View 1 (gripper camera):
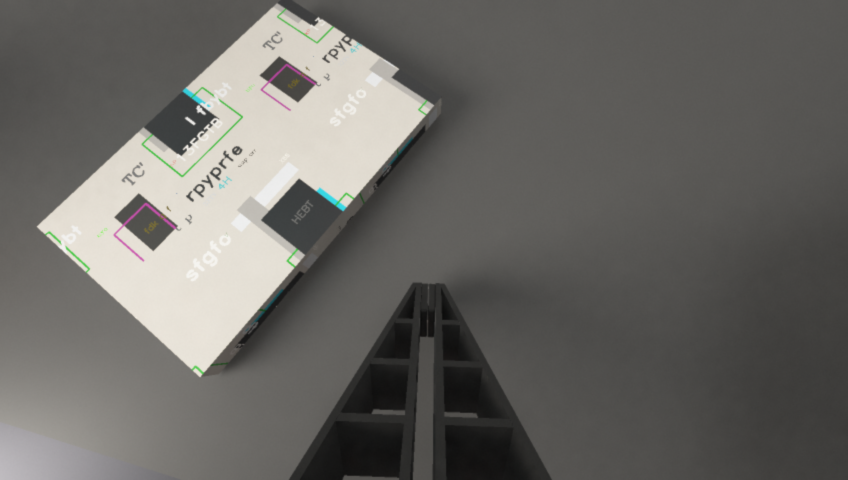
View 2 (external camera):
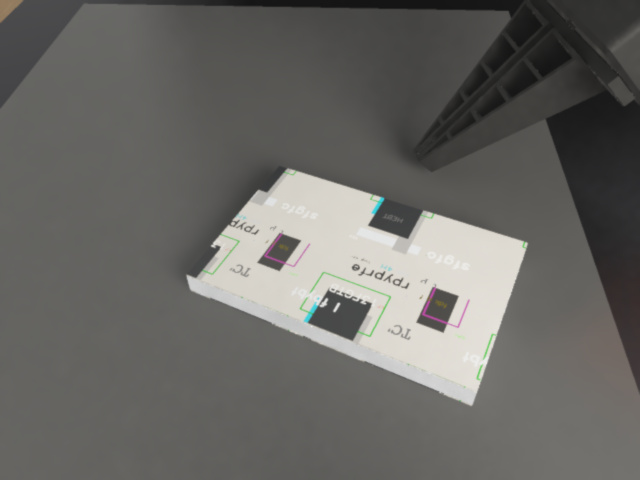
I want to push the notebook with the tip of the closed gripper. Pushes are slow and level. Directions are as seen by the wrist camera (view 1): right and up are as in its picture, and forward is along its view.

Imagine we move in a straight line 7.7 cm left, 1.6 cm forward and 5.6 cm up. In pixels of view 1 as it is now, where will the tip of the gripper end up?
(234, 149)

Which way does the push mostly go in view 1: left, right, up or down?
left

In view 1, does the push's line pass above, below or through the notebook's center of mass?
Through it

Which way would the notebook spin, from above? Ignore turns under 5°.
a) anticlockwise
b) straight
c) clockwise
b
